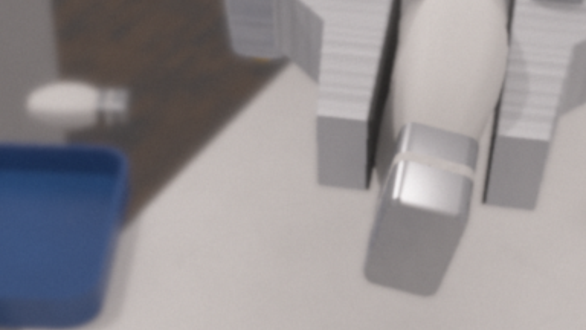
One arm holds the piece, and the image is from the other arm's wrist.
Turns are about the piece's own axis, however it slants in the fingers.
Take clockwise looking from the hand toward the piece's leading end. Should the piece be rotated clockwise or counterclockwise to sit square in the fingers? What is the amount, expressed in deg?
11.2° clockwise
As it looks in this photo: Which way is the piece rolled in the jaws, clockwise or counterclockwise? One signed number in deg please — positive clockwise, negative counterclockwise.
+11.2
